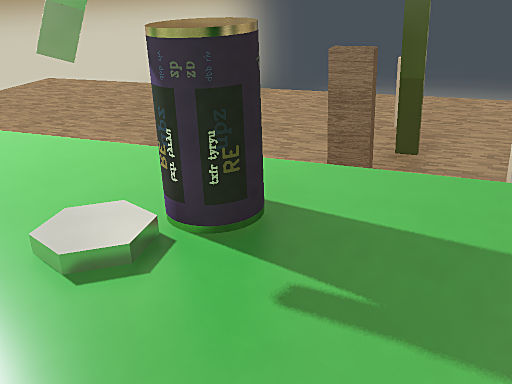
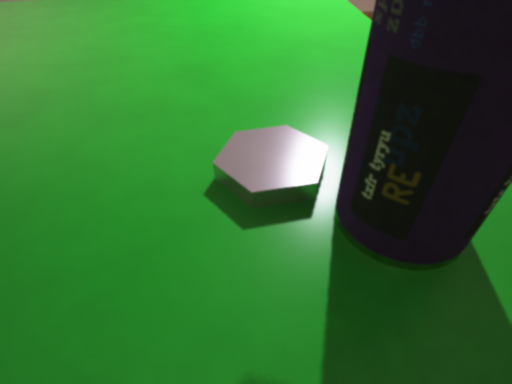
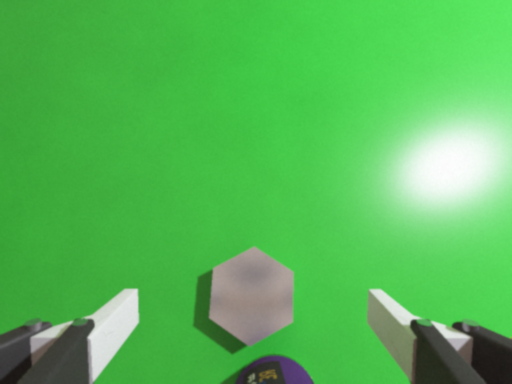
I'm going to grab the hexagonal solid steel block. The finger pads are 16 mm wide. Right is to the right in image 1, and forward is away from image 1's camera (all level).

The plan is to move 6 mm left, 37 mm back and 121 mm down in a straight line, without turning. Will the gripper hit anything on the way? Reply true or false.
true
